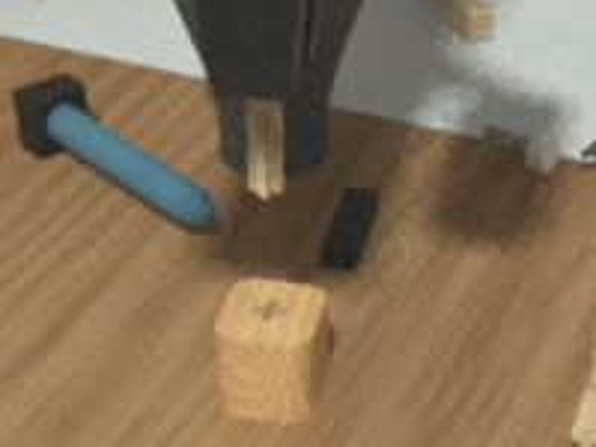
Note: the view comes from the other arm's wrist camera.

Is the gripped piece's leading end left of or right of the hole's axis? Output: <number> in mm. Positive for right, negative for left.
0.0
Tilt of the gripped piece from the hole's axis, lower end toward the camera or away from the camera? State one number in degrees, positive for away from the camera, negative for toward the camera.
0.0
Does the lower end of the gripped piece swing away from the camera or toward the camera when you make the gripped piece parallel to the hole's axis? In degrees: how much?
0.0 degrees
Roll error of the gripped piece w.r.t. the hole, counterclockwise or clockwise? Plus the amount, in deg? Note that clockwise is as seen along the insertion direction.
Unclear from this view: probably between 27.0 degrees clockwise and 12.0 degrees counterclockwise. I'd look again from closer, or from another side.
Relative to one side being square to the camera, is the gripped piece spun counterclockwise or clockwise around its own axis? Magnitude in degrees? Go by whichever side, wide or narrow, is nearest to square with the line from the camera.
Unclear from this view: somewhere between 46.0 degrees clockwise and 7.0 degrees clockwise. I'd look again from closer, or from another side.
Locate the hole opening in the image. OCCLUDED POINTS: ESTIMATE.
(271, 310)
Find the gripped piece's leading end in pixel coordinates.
(266, 188)
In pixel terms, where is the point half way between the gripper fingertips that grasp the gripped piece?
(265, 77)
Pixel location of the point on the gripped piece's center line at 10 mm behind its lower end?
(265, 146)
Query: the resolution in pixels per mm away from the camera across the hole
2.6
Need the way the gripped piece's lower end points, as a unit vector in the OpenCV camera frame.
[0.00, 0.75, 0.67]
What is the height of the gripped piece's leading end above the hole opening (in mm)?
31.4
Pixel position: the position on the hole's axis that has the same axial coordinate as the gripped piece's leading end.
(266, 188)
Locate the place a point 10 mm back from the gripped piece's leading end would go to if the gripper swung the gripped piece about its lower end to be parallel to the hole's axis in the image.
(265, 146)
